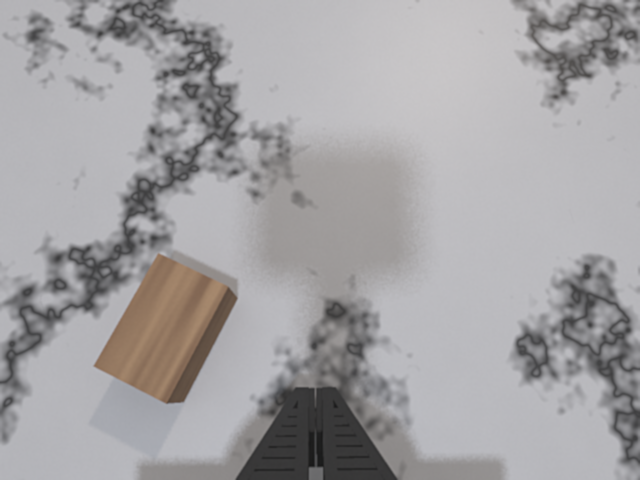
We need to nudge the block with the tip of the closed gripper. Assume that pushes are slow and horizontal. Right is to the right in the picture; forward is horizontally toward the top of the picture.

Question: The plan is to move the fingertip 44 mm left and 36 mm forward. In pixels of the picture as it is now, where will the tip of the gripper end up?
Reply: (172, 284)

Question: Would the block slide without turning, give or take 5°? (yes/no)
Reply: no

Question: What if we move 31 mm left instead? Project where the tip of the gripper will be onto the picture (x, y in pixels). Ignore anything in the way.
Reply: (210, 404)
